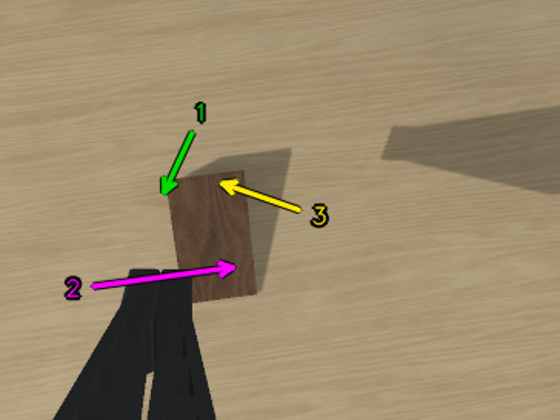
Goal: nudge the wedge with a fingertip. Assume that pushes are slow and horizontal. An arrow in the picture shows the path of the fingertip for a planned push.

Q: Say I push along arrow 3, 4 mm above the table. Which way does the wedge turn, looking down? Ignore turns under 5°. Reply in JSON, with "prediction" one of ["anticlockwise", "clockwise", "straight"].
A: {"prediction": "anticlockwise"}
